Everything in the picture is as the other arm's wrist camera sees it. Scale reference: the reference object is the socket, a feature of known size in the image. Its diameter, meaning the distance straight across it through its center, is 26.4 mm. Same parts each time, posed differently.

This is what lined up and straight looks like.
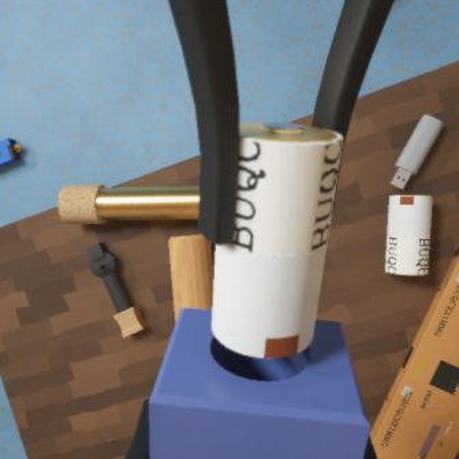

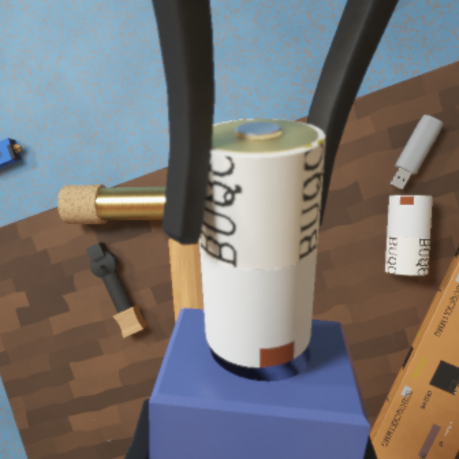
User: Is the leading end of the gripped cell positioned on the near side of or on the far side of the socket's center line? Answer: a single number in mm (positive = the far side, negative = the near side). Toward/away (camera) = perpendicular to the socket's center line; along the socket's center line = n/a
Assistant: -3
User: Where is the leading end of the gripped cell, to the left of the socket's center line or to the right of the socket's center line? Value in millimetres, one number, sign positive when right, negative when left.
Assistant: -1
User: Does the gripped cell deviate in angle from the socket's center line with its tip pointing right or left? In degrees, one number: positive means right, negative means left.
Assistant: 4.1
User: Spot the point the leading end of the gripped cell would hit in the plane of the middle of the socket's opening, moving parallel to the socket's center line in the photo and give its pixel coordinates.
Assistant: [255, 355]

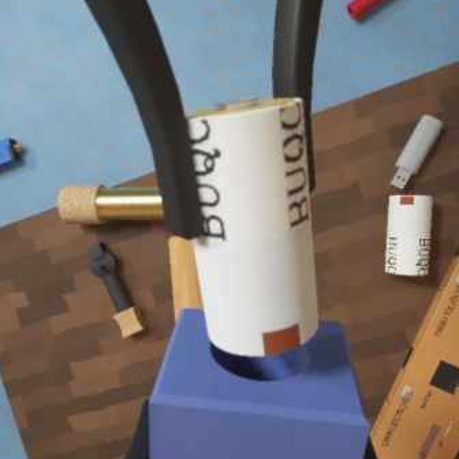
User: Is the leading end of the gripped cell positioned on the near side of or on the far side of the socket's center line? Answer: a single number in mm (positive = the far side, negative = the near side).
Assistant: -8
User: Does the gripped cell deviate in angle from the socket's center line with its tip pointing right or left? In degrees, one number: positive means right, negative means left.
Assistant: 11.0
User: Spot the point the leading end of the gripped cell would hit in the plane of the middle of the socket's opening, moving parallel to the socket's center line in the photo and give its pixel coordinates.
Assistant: [258, 367]

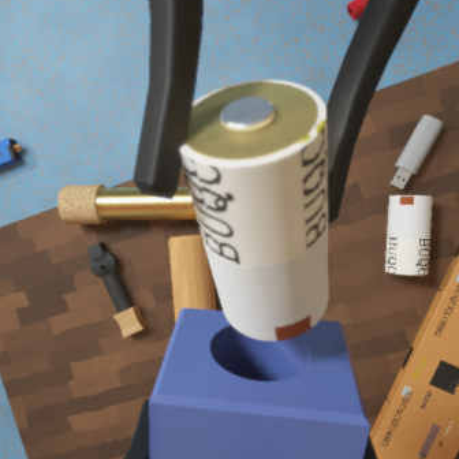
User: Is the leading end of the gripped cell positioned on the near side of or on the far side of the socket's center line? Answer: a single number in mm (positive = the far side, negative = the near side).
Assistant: -1
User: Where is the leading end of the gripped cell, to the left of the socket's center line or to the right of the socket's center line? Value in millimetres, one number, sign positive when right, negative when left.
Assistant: 2
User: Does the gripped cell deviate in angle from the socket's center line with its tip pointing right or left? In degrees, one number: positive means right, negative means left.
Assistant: 9.0
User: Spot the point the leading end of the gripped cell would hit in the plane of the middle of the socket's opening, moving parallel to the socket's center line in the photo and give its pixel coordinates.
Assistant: [268, 352]

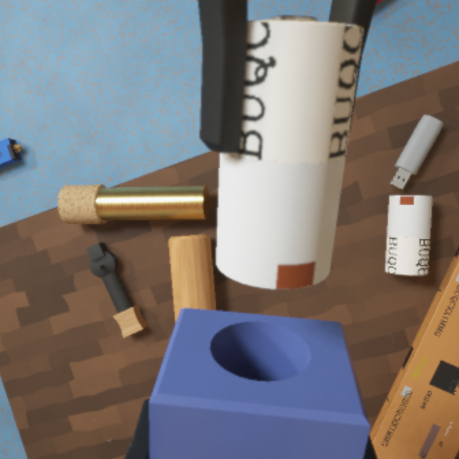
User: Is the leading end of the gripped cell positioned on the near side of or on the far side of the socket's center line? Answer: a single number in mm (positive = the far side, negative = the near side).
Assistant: -5
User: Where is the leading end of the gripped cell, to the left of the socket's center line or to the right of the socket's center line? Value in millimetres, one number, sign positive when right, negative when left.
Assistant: 1
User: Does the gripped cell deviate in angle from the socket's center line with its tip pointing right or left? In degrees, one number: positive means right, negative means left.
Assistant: 0.9
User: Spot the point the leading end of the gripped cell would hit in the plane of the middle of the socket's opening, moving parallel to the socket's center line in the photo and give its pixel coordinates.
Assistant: [262, 359]

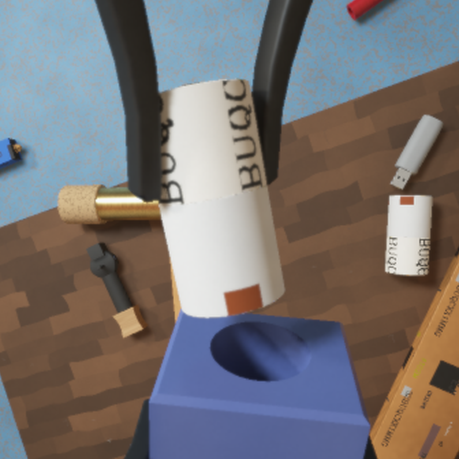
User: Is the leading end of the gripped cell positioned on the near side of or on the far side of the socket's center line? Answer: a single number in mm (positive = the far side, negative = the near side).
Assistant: -1
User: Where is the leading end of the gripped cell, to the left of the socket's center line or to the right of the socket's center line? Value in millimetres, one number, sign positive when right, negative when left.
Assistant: -8
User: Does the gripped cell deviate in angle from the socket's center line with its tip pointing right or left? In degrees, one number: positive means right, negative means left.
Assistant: 14.8
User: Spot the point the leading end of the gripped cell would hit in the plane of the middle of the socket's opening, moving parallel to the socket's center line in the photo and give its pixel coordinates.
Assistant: [229, 348]

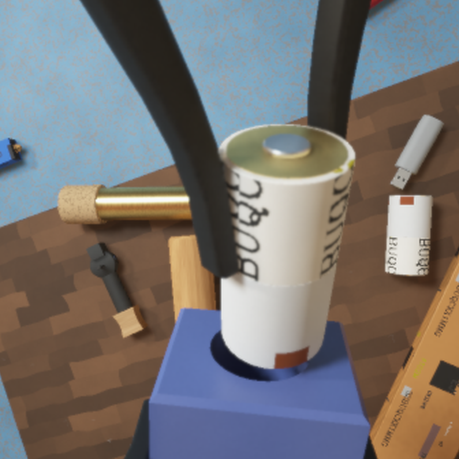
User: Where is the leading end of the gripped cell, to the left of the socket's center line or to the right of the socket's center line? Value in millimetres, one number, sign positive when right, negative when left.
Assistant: 3
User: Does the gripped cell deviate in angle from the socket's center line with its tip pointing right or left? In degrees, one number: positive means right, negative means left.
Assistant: 1.4
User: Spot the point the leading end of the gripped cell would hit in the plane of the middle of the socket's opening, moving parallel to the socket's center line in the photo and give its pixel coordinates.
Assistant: [269, 349]

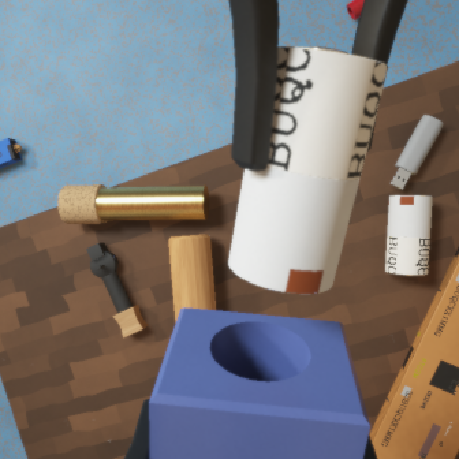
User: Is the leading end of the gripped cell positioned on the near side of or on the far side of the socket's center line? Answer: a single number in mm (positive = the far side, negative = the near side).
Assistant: 2
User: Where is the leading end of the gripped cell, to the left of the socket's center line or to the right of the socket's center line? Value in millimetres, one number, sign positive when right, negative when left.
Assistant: 3
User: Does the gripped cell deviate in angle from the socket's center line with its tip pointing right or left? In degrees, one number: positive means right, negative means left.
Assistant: -5.4
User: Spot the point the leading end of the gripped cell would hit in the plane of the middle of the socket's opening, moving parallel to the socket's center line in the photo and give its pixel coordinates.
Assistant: [271, 345]
